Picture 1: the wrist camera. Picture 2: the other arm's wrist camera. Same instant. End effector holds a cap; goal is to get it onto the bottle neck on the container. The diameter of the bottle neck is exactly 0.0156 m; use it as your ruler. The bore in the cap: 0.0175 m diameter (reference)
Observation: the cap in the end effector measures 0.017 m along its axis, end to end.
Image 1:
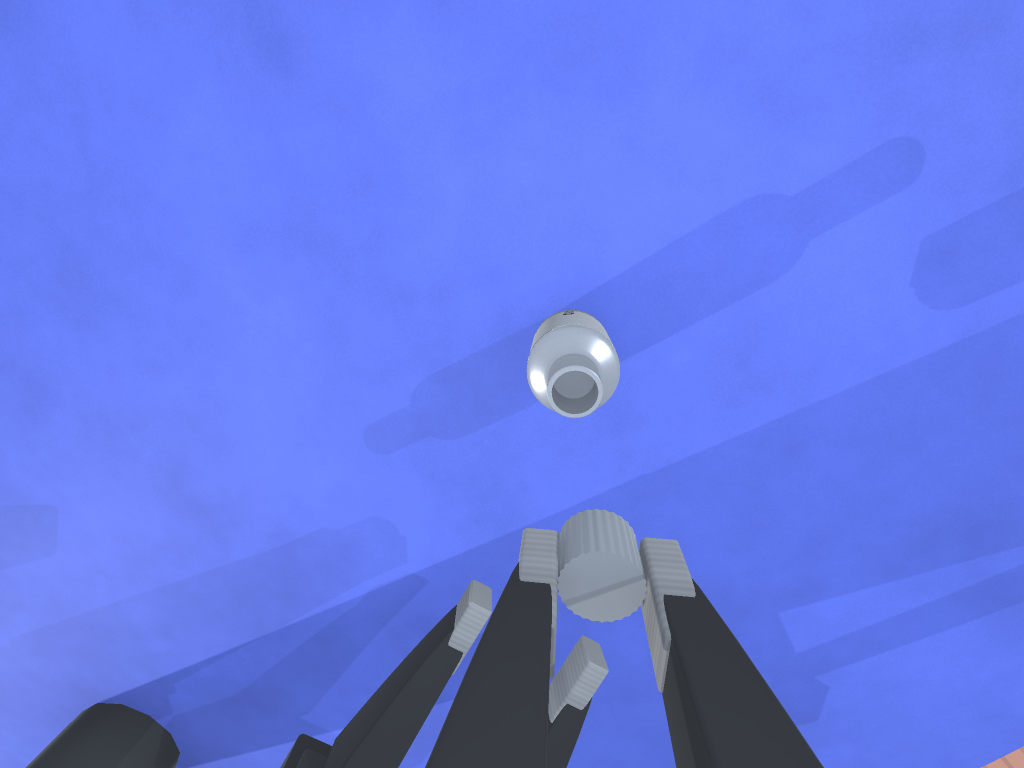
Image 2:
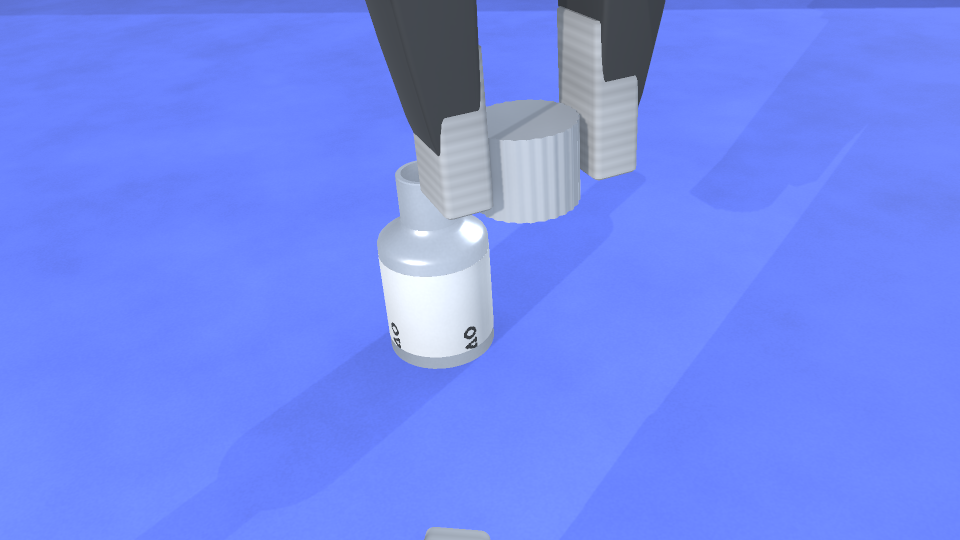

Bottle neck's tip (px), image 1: (574, 392)
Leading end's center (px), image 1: (596, 541)
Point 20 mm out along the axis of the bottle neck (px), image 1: (577, 422)
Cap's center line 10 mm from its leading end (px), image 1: (599, 566)
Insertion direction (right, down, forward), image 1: [0.11, -0.32, 0.94]
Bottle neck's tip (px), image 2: (425, 171)
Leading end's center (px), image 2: (526, 198)
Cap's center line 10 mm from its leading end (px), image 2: (524, 153)
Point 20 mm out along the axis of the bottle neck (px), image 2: (417, 94)
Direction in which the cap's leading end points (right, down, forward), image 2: [0.08, 0.85, 0.52]
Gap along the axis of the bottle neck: 8.8 mm
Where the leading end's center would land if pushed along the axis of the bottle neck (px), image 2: (527, 235)
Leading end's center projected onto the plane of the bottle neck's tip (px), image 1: (594, 522)
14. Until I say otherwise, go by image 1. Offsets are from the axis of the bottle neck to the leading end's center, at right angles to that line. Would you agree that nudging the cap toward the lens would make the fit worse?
No
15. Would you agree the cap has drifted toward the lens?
No
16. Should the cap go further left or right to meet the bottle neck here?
left
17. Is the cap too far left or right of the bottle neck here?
right
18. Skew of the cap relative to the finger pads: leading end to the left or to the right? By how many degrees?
0 degrees
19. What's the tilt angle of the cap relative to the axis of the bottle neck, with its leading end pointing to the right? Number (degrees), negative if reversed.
1
